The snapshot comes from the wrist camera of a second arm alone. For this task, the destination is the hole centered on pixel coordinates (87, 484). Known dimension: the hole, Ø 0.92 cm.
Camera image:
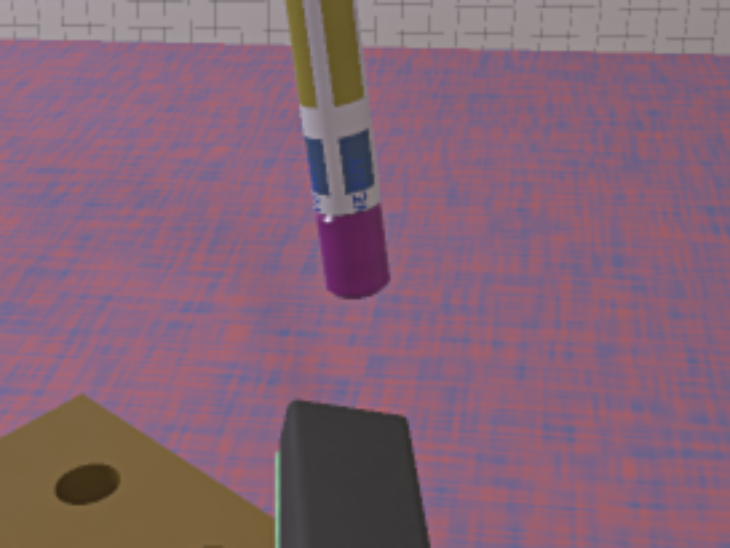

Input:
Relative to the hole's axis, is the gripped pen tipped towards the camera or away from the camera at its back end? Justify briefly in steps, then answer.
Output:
Leading end at [358, 289]
30 mm back along its center line: [329, 65]
If it were straight, that would be at [335, 75]
The difference has a component of 12.9 px away from the camera
At about 3.24 px/mm, that's 12.9 / 3.24 = 4.0 mm
Its back end leans asin(4.0 / 30) = 8° that way, so its leading end points towards the camera
Answer: away

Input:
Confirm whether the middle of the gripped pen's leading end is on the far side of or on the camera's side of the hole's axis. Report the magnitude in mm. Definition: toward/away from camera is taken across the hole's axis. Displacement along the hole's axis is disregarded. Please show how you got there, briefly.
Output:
Leading end at [358, 289], hole at [87, 484]
Gap along the axis ≈ 17.2 mm
Pushed straight in, it lands at [370, 395]
Its miss has a component of 35.7 px away from the camera
Scale that way ≈ 4.13 px/mm
Offset = 35.7 / 4.13 = 8.6 mm
Answer: far side, 8.6 mm

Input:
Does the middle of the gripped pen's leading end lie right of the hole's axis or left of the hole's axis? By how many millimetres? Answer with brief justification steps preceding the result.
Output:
Leading end at [358, 289], hole at [87, 484]
Gap along the axis ≈ 17.2 mm
Pushed straight in, it lands at [370, 395]
Its miss has a component of 294.5 px right
Scale that way ≈ 7.22 px/mm
Offset = 294.5 / 7.22 = 40.8 mm
Answer: right, 40.8 mm

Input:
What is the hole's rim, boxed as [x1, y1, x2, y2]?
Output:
[54, 463, 120, 505]

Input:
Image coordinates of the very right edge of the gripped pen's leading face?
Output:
[383, 284]

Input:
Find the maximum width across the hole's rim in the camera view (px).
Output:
67 px

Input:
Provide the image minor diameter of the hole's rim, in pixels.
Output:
39 px

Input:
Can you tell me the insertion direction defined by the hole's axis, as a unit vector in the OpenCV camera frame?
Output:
[0.17, 0.79, 0.60]

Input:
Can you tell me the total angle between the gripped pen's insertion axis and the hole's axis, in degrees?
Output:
8°
